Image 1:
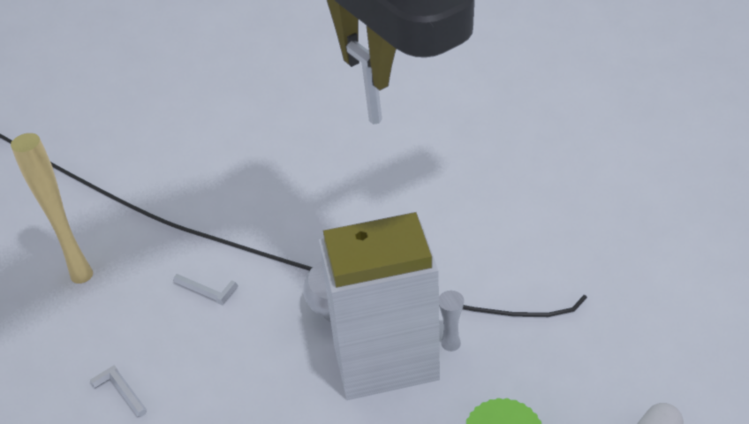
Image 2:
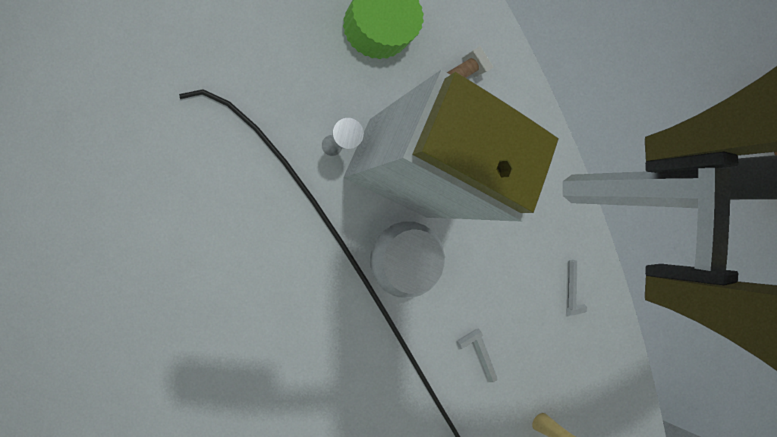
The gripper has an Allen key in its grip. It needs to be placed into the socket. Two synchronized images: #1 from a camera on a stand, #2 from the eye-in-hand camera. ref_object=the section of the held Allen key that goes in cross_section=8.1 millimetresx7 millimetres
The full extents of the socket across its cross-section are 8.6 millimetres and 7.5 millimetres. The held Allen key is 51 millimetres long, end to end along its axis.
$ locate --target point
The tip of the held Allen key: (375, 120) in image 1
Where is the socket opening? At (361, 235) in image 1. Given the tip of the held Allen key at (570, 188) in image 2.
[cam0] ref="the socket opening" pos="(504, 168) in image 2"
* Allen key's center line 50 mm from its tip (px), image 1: (367, 53)
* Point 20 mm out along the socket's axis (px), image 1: (359, 214)
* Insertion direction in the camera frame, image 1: [0.06, 0.69, 0.72]
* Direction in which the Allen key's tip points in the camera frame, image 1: [0.09, 0.70, 0.71]
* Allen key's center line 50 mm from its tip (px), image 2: (728, 189)
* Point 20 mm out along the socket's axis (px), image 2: (530, 165)
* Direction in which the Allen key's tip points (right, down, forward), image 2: [-0.33, -0.05, 0.94]
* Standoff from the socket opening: 74.6 mm
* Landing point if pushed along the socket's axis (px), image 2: (454, 195)
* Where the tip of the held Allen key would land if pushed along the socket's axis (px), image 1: (381, 206)
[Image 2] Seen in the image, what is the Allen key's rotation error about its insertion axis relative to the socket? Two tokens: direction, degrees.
anticlockwise 23.9
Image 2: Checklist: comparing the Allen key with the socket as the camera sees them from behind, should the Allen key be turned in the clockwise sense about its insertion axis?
Yes
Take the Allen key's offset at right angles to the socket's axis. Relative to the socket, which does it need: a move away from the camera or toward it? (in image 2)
away
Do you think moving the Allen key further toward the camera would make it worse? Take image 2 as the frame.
Yes
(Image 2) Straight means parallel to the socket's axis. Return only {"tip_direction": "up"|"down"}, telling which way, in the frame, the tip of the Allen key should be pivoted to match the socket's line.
{"tip_direction": "down"}
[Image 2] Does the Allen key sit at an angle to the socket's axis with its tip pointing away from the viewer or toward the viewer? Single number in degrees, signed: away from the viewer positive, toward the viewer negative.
-1.1
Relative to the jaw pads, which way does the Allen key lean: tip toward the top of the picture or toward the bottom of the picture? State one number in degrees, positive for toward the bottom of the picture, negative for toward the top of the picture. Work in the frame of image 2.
-2.9
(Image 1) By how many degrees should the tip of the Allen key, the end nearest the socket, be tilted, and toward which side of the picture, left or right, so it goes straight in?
2.1° to the left
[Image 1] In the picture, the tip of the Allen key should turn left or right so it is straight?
left
